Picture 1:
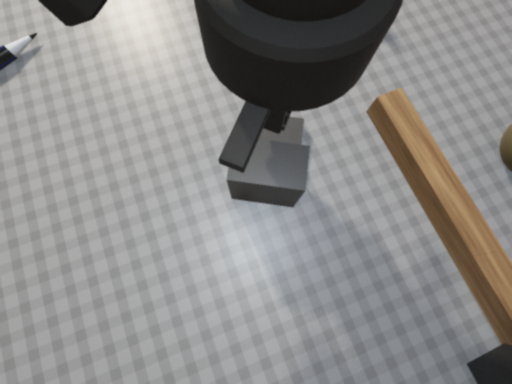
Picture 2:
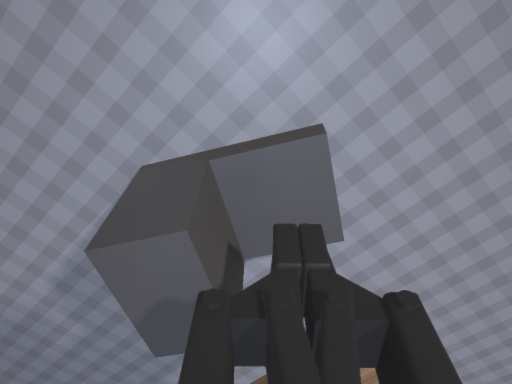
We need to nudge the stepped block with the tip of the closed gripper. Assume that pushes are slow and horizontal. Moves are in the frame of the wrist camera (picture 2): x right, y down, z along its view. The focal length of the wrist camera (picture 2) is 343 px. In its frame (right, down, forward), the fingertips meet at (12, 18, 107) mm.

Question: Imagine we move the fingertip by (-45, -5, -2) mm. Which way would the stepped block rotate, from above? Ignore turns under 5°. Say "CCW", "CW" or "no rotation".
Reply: CCW
